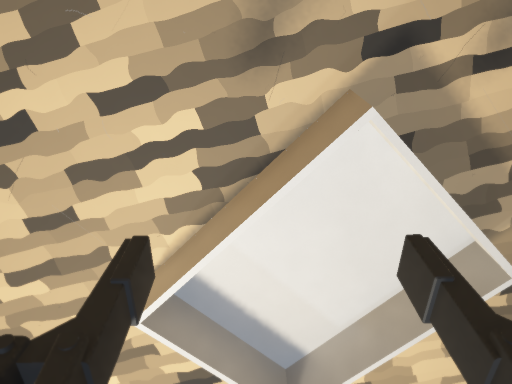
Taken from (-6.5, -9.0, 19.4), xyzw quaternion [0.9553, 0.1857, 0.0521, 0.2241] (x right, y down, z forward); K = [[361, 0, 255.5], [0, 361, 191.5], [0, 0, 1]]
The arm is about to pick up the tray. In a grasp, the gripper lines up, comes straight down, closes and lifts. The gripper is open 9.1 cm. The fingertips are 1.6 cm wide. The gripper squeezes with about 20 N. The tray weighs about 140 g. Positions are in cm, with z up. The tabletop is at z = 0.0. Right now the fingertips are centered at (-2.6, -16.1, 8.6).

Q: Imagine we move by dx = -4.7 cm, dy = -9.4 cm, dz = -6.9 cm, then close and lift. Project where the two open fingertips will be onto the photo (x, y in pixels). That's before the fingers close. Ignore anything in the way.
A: (66, 281) and (213, 280)

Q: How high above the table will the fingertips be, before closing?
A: 1.7 cm

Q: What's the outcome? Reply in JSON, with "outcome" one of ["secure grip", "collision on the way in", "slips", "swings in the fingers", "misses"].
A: {"outcome": "secure grip"}

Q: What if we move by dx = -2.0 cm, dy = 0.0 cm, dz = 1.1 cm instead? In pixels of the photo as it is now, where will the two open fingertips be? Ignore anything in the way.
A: (86, 259) and (362, 257)

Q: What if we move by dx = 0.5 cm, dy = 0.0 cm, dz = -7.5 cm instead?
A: (193, 177) and (357, 176)
